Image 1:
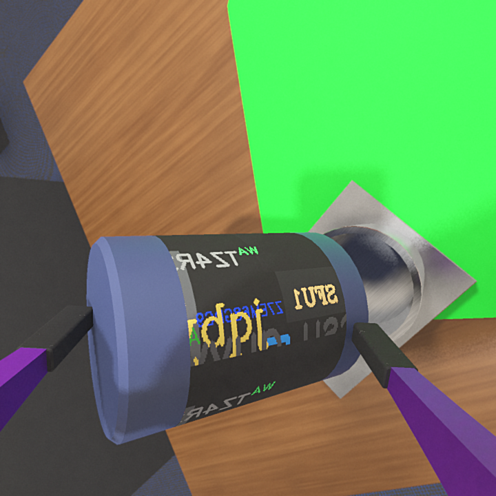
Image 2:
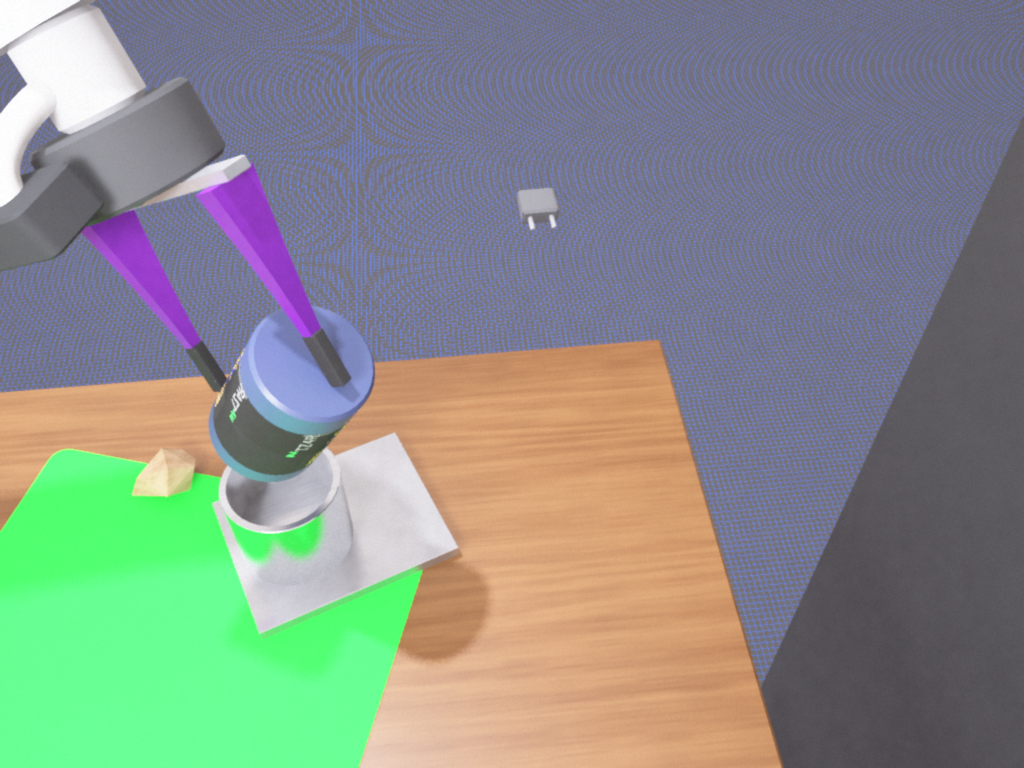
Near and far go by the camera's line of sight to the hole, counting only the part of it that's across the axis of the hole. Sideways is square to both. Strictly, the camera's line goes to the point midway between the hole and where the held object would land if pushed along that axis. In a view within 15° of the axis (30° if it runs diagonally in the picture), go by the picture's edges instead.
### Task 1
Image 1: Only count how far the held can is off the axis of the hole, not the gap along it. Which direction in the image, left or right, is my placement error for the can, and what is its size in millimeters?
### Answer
Left, 5.7 mm
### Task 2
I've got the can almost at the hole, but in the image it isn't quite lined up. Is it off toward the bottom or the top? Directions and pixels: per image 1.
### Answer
top
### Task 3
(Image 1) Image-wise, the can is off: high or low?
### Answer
High
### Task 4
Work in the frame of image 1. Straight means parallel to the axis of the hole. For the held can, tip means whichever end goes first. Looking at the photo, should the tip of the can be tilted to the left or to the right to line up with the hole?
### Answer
To the left.
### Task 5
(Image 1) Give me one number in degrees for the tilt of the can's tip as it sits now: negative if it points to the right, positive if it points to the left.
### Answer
-31°
